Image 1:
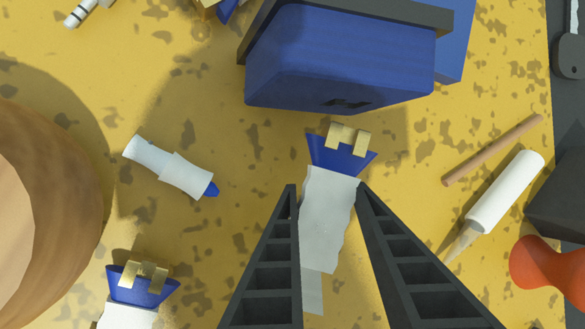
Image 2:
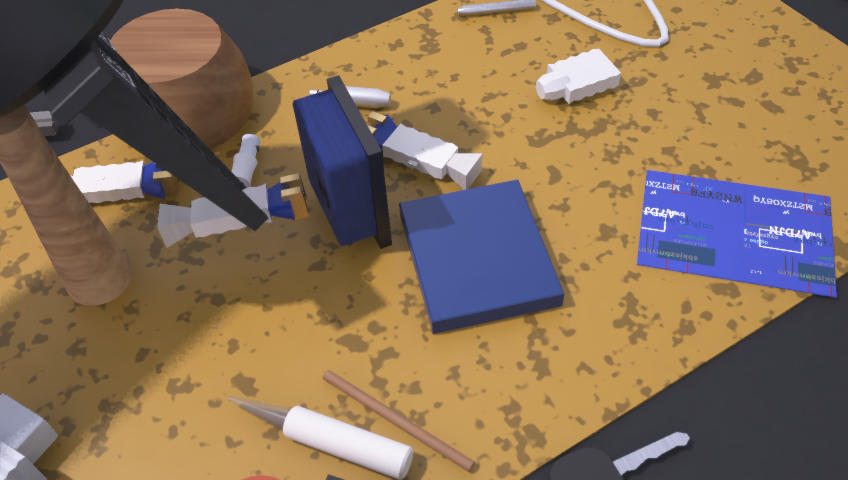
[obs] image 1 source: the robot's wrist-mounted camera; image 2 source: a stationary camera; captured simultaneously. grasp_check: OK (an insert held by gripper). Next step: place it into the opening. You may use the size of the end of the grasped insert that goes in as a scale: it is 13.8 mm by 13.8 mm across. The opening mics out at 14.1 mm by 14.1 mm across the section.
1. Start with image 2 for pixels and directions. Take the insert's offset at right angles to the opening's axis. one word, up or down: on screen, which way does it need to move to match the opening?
down
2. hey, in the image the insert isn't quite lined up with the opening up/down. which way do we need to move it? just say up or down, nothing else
down
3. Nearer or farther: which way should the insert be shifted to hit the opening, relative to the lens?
Farther
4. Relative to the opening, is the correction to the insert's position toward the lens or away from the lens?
Away from the lens
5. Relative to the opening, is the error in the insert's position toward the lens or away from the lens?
Toward the lens
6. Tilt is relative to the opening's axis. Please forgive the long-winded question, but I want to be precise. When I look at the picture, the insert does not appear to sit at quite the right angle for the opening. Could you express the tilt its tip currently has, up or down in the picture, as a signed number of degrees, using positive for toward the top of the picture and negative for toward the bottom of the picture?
-7°
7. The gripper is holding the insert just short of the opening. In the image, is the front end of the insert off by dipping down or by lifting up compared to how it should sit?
down
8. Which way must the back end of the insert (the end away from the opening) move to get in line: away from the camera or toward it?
Toward it
